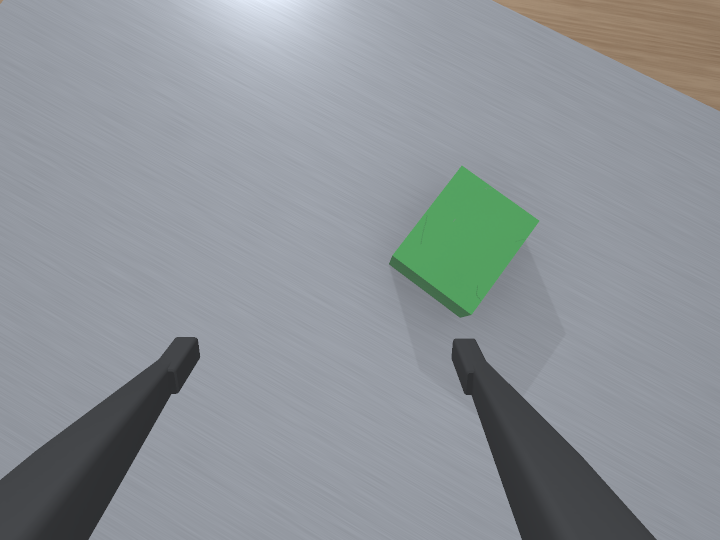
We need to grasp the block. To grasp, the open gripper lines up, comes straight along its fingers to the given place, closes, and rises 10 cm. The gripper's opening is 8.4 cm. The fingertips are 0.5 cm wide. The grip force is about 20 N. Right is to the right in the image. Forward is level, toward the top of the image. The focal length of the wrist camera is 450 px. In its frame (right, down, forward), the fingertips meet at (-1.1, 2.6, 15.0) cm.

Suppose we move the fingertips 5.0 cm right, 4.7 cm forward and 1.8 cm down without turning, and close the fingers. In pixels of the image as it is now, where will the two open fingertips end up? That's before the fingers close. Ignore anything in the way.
(352, 224) and (566, 225)

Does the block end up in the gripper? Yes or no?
No

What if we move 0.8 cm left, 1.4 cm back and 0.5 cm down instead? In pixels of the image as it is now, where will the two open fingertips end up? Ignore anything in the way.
(177, 388) and (426, 389)

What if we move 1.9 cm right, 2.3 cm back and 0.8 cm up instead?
(247, 423) and (520, 424)

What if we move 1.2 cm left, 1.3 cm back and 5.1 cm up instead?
(60, 412) and (450, 413)

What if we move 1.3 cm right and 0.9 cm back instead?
(238, 375) and (493, 376)

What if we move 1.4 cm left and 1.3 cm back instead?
(153, 388) and (410, 389)

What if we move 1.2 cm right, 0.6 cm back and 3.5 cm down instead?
(257, 362) and (463, 362)
